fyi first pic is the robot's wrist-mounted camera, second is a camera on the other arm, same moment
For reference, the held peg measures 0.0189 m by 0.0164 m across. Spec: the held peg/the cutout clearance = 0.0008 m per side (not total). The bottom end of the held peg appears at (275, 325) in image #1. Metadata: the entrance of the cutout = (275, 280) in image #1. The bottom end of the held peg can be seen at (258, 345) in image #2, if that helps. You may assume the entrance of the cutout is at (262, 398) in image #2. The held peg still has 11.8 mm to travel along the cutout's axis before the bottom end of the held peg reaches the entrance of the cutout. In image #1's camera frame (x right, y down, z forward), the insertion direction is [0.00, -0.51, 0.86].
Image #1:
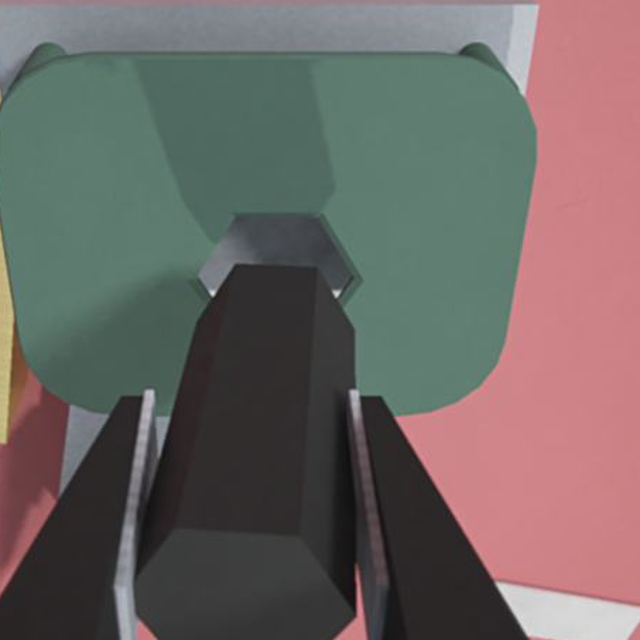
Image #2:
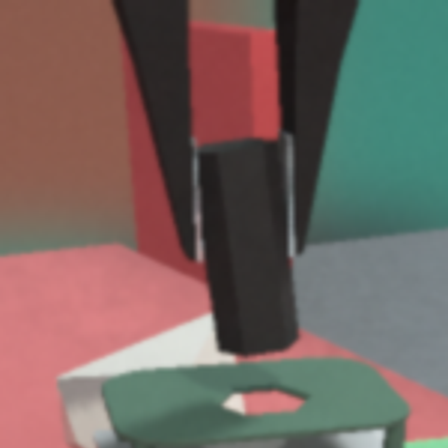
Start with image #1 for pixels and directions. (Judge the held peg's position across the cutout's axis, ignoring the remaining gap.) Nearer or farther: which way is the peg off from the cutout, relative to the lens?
Nearer
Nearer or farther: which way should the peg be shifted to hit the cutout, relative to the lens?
Farther
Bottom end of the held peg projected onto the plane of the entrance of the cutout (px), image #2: (260, 397)
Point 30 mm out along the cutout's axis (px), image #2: (258, 261)
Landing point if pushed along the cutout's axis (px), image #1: (273, 273)
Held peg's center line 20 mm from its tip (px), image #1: (260, 434)
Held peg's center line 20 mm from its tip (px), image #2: (246, 252)
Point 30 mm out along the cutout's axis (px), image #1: (282, 434)
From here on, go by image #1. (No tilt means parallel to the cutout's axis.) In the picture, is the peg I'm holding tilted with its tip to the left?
No
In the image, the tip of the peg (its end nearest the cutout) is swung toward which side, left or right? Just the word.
right
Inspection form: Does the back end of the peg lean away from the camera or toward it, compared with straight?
The back end leans 2° toward the camera.
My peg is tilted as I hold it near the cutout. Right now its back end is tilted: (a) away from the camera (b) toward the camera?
b
